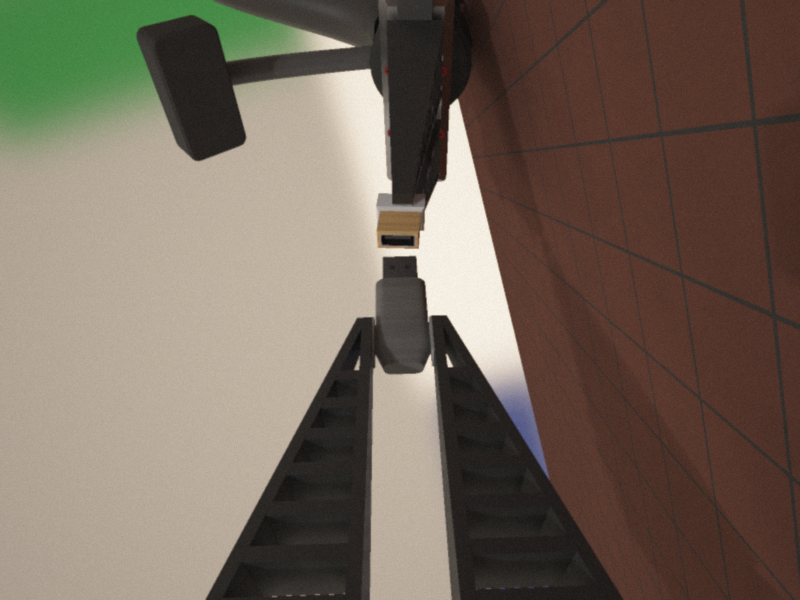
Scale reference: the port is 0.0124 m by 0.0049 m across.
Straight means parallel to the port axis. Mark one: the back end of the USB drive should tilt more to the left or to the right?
left

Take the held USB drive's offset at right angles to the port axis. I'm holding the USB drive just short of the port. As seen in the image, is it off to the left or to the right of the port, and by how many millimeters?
To the right, 1.5 mm

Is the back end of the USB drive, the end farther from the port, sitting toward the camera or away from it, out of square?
Away from it

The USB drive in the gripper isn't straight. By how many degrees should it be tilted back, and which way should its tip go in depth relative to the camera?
4.8°, tip away from the camera

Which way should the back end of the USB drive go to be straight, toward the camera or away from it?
Toward the camera, by 4.8°.
